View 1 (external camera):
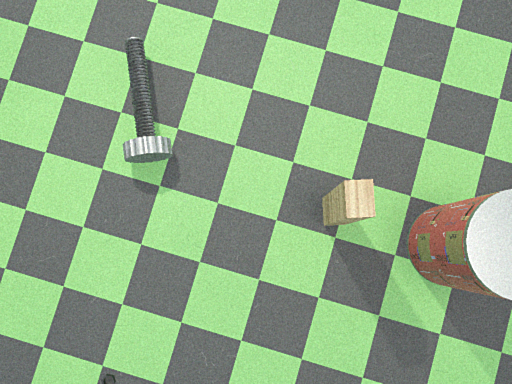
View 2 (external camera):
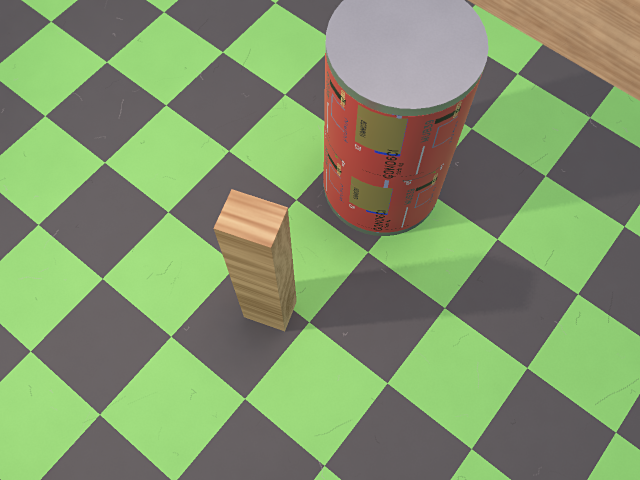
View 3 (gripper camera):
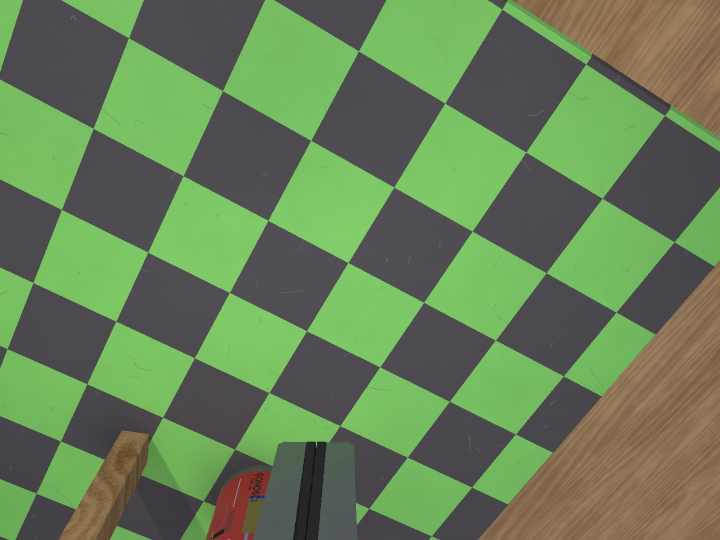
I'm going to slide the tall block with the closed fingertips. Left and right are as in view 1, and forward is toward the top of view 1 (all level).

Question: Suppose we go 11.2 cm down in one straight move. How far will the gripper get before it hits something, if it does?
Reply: All the way
